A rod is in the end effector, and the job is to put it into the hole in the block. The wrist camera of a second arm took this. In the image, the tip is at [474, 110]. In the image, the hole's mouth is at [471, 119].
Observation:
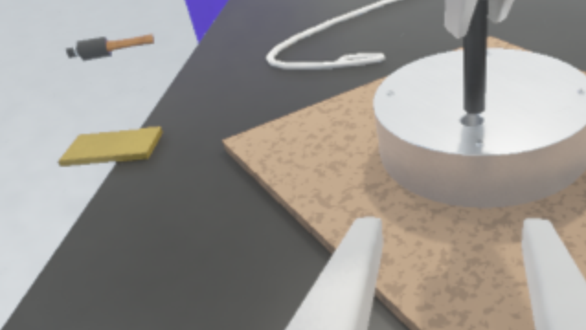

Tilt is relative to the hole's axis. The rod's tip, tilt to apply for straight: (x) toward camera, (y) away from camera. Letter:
y

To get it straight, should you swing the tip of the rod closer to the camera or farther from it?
farther

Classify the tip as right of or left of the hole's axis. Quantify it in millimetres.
Right, 1.2 mm

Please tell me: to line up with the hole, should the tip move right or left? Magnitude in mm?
Left, 1.2 mm
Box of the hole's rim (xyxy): [459, 113, 484, 125]
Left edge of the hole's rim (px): [459, 120]
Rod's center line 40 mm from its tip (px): [475, 21]
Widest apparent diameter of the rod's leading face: 20 px
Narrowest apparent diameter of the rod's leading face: 9 px

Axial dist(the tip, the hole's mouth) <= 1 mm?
No
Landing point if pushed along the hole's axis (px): [474, 121]
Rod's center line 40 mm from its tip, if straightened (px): [472, 23]
